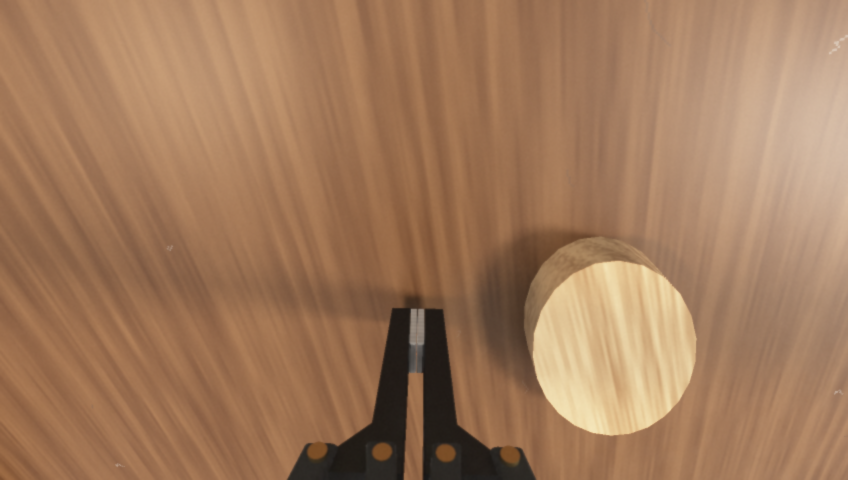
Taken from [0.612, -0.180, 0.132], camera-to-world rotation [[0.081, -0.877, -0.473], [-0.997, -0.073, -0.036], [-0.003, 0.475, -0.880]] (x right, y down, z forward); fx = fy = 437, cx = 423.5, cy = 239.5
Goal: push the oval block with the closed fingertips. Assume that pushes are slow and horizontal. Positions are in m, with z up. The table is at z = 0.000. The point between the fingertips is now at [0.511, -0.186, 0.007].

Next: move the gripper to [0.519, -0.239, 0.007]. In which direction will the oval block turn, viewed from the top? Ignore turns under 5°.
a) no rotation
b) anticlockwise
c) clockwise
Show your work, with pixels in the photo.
The push goes from [417, 322] to [568, 314].
In the photo, it goes mostly right.
The center of mass is at [606, 343].
The push's line passes above the center of mass.
Pushing right, above the center of mass, turns it clockwise.
Answer: c
